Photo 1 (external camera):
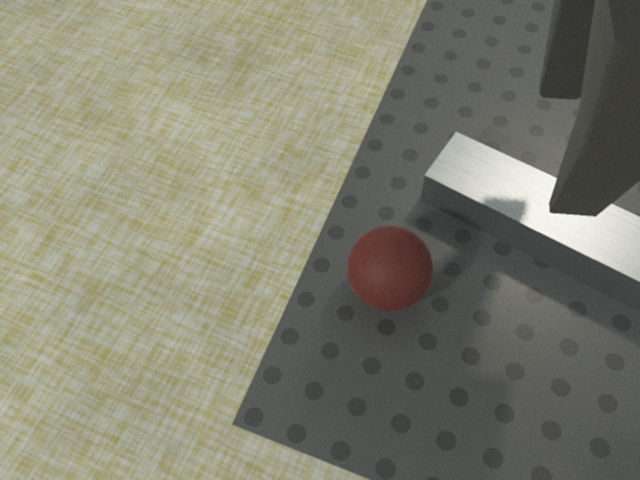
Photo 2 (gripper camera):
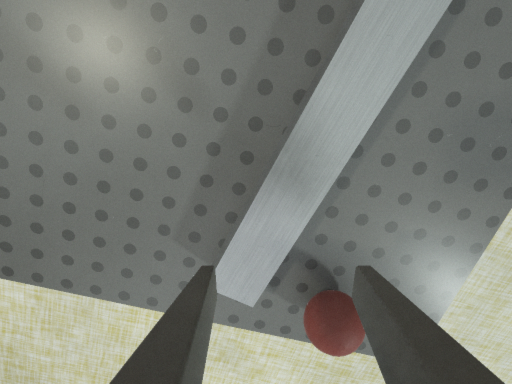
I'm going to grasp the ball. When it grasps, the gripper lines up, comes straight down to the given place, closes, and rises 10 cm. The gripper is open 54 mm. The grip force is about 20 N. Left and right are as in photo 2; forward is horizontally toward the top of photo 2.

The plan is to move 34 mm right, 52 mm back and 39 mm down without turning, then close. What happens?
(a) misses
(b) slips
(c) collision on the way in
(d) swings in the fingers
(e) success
e

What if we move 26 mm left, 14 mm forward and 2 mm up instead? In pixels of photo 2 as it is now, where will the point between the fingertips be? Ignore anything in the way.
[216, 253]

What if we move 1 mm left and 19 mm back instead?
[279, 318]

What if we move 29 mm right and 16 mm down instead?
[347, 259]

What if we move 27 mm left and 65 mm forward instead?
[207, 108]

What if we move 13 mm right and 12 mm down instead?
[313, 263]

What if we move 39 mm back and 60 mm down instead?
[274, 270]

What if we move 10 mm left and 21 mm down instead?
[258, 251]
